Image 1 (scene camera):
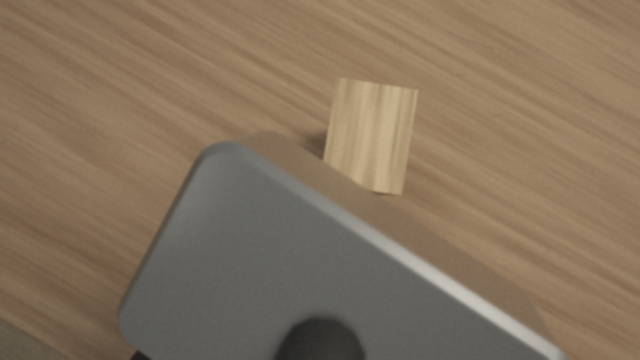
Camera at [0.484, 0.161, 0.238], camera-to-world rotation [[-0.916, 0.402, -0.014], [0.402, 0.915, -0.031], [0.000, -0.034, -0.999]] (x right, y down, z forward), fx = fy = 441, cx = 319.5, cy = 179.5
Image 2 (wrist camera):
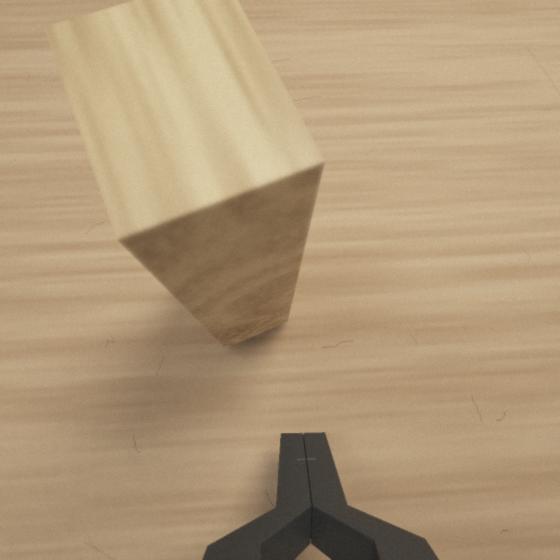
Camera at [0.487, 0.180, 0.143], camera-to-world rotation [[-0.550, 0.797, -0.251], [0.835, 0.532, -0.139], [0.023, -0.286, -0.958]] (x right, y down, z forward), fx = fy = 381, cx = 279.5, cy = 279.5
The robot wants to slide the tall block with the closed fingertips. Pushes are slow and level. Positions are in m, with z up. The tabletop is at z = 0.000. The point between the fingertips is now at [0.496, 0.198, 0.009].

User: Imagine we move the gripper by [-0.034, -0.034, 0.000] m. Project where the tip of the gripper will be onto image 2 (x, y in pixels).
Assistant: [273, 307]

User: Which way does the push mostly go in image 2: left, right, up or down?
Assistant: up

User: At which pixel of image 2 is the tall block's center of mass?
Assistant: [225, 245]

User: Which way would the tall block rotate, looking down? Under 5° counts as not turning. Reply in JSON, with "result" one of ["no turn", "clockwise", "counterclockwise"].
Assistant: {"result": "counterclockwise"}

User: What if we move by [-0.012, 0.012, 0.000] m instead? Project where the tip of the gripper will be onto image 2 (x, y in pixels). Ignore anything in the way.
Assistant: [352, 437]

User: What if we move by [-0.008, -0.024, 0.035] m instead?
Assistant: [250, 382]
